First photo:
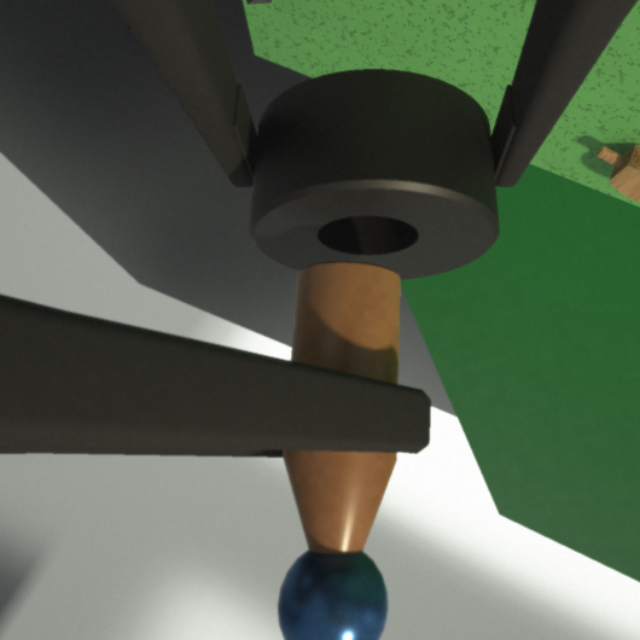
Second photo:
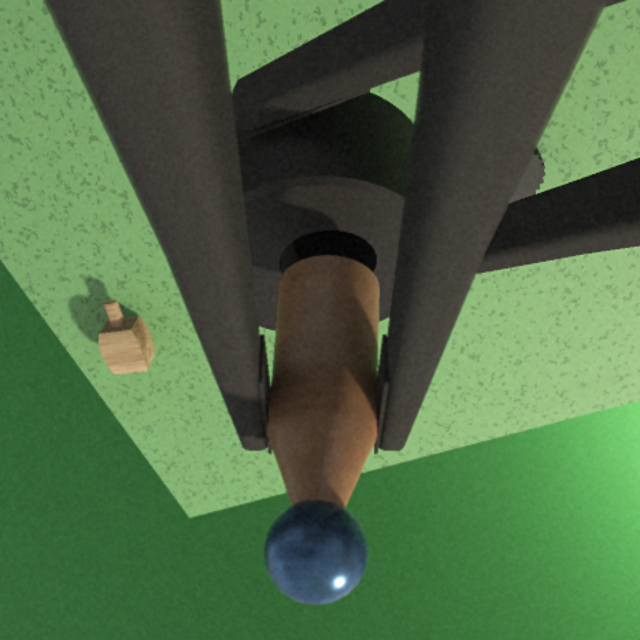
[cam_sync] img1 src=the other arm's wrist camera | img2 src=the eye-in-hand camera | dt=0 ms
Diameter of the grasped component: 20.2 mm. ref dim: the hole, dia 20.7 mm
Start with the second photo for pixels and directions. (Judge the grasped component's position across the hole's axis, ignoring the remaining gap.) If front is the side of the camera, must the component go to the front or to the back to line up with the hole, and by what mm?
To the back, 4.0 mm.
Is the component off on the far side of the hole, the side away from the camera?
No
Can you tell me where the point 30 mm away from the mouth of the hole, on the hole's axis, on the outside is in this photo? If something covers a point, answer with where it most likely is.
[332, 388]
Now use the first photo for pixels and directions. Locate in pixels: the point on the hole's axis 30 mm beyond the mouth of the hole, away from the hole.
[367, 387]
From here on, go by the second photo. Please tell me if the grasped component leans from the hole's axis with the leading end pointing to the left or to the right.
Right
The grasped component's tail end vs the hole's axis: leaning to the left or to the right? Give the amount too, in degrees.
4° left
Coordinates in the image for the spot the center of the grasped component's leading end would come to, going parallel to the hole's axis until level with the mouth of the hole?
[328, 251]
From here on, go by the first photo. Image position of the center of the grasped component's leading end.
[348, 275]
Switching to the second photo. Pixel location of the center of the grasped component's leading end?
[329, 286]
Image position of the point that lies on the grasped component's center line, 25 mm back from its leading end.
[323, 395]
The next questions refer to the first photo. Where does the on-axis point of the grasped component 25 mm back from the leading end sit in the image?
[342, 408]
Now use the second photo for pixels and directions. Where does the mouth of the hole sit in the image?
[328, 263]
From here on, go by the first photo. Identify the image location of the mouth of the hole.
[368, 236]
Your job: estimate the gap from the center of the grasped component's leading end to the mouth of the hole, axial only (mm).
8.8
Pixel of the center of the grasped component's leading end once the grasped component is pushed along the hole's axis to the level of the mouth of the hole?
[349, 233]
